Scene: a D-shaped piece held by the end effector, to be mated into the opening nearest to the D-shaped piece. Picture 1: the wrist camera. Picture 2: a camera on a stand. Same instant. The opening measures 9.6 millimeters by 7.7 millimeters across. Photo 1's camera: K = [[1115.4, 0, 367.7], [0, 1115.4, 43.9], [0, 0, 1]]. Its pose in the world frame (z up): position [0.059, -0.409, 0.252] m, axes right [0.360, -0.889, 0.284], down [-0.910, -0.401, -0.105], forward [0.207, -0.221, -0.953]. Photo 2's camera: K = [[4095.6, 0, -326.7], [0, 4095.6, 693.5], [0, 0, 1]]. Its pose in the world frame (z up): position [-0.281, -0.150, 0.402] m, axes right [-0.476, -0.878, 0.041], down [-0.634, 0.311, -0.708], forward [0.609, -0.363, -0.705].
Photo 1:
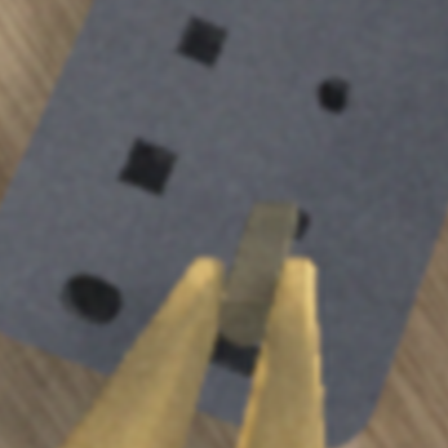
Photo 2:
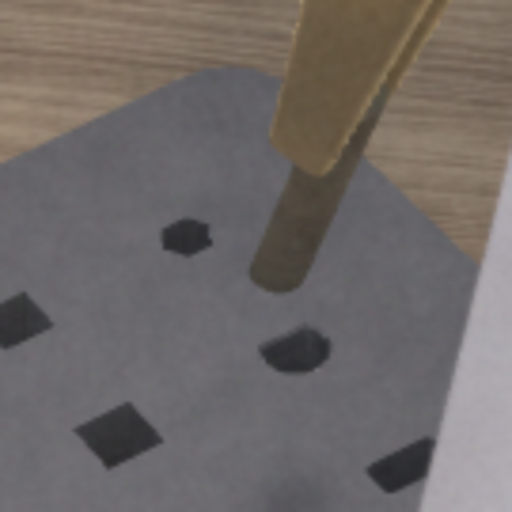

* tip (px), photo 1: (274, 213)
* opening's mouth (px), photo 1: (284, 221)
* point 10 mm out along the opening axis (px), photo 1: (287, 220)
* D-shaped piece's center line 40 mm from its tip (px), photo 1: (252, 296)
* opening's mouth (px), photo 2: (294, 347)
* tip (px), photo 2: (276, 265)
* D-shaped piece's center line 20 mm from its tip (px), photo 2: (307, 195)
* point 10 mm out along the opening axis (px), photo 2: (294, 298)
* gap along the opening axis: 18.3 mm
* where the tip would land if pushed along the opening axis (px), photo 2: (277, 357)
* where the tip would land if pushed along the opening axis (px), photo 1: (271, 216)

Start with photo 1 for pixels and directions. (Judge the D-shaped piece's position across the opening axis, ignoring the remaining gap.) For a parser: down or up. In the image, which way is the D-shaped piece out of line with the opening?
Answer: up

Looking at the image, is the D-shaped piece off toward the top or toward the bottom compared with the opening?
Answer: It's off toward the top of the image.

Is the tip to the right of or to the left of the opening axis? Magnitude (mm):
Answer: left, 2.9 mm

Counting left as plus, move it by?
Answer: -2.9 mm

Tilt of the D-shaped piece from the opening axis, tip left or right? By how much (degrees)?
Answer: right, 6 degrees

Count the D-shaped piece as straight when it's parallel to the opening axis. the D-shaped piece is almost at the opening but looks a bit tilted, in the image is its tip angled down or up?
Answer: its tip is angled up.

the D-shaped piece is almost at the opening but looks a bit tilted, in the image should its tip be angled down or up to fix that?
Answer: its tip should be angled down.

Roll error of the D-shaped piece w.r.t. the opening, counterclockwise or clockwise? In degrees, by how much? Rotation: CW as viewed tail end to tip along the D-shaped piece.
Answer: counterclockwise, 22 degrees

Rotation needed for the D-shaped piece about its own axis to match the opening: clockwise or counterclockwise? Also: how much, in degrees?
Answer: clockwise, 22 degrees

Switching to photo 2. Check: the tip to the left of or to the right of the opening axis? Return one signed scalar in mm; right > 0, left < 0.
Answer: -2.5

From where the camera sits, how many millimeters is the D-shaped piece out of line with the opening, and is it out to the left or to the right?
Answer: 2.5 mm, to the left
